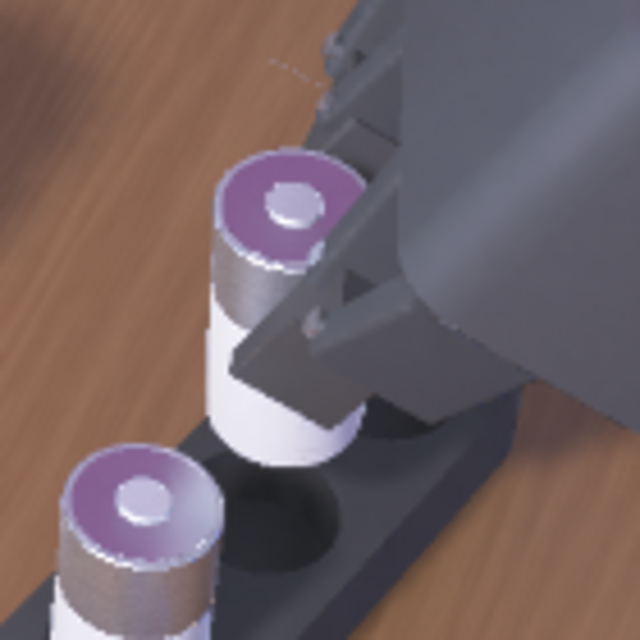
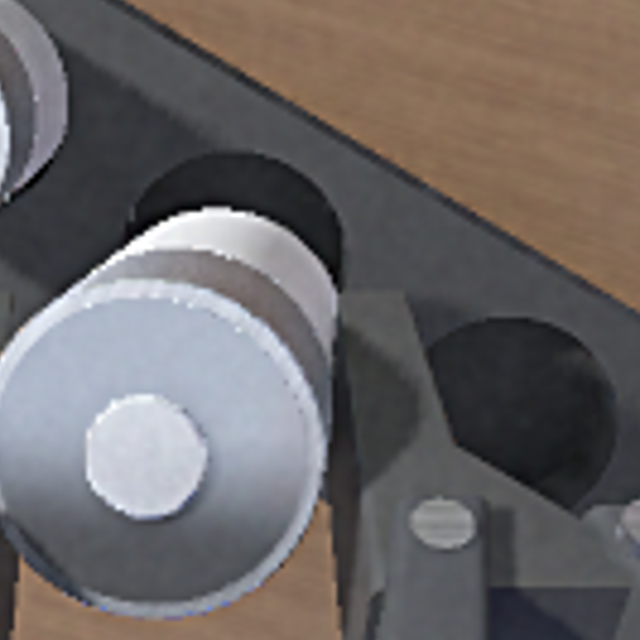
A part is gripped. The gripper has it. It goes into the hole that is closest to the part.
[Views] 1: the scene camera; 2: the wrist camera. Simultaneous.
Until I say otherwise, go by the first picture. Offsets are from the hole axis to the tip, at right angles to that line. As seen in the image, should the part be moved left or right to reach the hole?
Left

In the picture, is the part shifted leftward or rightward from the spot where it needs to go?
It's shifted rightward.

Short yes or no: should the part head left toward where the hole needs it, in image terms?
Yes

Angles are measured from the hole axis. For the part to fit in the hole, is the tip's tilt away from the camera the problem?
Yes

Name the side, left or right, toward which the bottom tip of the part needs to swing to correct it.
left
